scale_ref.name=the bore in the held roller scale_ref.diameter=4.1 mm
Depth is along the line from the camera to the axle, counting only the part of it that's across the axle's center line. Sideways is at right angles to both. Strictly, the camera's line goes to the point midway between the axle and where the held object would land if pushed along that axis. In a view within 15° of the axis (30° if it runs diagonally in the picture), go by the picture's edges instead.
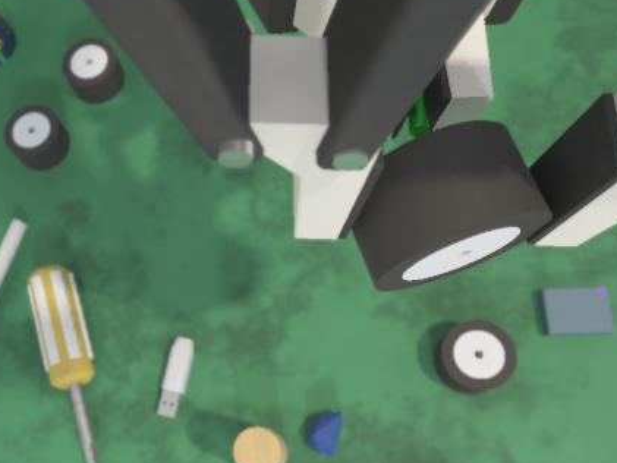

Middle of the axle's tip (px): (419, 135)
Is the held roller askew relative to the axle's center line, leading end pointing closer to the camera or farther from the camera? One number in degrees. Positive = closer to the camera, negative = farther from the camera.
+8
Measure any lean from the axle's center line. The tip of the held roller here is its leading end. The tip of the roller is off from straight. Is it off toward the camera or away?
toward
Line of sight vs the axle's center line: 58 deg
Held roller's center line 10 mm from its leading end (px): (441, 216)
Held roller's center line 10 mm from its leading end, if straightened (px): (424, 218)
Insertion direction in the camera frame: [0.03, -0.95, 0.30]
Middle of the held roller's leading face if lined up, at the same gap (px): (422, 175)
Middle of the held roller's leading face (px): (420, 170)
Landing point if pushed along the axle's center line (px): (417, 129)
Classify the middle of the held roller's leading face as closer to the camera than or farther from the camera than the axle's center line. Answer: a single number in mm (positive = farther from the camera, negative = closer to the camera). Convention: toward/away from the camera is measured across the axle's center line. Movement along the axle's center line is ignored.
-2
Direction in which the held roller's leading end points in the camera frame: [-0.30, -0.91, 0.28]
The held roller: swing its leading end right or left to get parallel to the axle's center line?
Right
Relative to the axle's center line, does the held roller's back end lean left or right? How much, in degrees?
18 deg right
